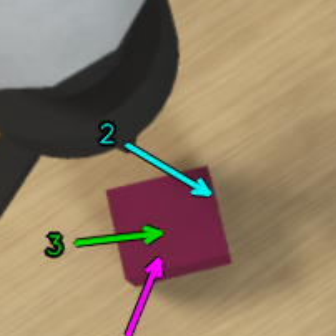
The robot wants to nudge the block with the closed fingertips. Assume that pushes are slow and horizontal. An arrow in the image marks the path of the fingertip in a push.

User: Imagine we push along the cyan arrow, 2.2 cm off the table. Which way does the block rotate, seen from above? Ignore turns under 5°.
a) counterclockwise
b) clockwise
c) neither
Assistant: b

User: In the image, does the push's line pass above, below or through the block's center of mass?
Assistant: Above it

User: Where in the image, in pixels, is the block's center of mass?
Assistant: (170, 227)

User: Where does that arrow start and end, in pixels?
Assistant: From (127, 145) to (208, 193)
